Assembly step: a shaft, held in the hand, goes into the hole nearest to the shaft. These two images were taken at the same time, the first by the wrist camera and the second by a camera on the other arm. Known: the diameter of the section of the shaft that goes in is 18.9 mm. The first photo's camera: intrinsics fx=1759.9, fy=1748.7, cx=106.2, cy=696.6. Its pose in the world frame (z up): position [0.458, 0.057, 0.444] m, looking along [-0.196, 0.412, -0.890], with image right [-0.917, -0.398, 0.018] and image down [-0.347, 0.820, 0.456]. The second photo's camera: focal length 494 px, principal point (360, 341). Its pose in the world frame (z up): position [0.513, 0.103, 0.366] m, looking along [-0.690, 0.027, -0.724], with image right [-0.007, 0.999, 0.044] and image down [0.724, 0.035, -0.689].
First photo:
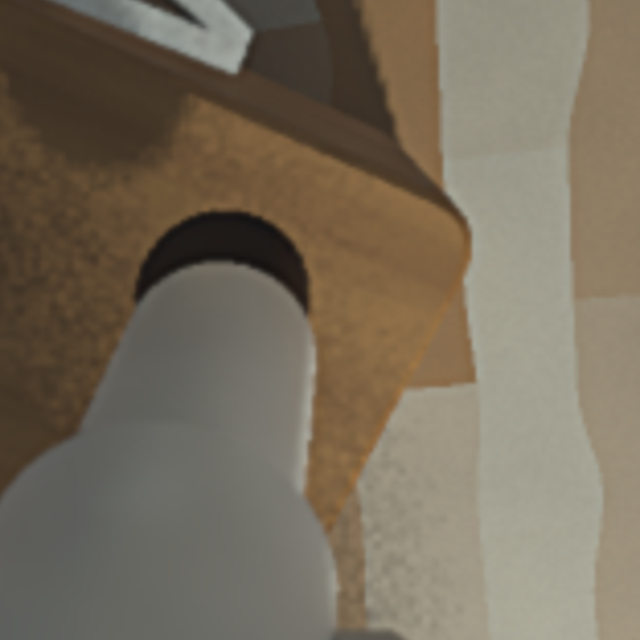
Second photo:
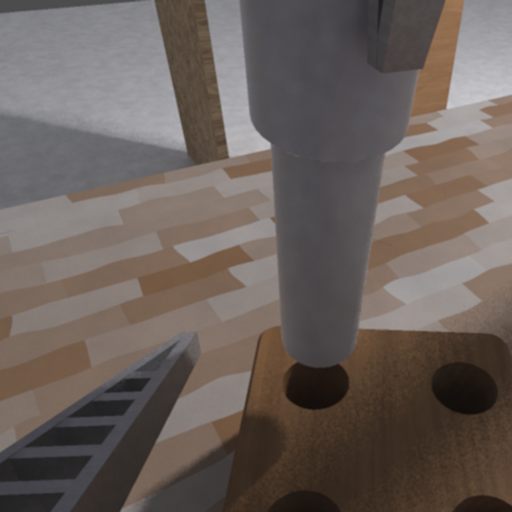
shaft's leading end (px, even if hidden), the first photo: (220, 353)
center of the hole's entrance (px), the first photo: (222, 298)
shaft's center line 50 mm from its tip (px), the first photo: (170, 536)
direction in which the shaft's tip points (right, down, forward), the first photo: [0.13, -0.45, 0.89]
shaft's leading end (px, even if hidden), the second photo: (319, 340)
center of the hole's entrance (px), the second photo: (315, 382)
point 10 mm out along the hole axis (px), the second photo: (315, 359)
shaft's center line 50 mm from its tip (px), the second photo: (327, 173)
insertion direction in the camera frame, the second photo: [-0.04, 0.69, 0.72]
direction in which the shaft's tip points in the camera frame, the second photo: [-0.10, 0.58, 0.81]
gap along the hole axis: 18.6 mm
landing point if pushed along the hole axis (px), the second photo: (320, 385)
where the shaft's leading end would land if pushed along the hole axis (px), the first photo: (207, 305)
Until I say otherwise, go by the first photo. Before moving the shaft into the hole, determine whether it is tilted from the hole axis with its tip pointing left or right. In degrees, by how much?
right, 8°
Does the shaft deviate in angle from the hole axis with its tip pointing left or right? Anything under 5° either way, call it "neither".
right
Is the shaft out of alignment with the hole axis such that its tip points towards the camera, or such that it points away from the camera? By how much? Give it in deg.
away, 3°
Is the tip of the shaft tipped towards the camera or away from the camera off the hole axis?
away
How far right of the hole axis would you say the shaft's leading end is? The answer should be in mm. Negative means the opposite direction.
-1.8
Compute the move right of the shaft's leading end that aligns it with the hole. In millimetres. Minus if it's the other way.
1.8
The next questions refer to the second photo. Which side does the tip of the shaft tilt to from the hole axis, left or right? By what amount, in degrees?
left, 2°
